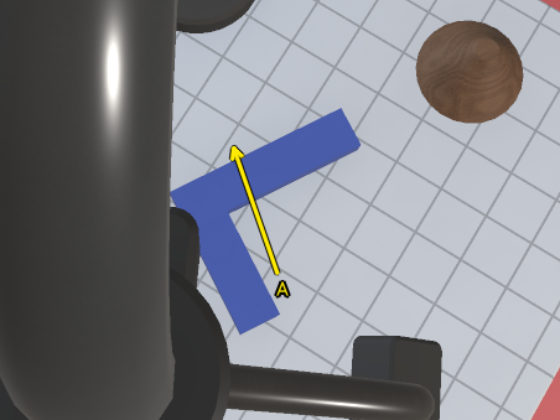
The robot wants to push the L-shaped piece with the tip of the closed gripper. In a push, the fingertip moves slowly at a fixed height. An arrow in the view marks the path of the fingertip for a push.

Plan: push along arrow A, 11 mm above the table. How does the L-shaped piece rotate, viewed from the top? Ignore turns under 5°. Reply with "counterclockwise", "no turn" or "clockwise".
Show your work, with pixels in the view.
The push goes from (277, 272) to (233, 148).
In the view, it goes mostly up.
The center of mass is at (253, 208).
The push's line passes through the center of mass.
Pushing up, through the center of mass, slides it with almost no turn.
Answer: no turn
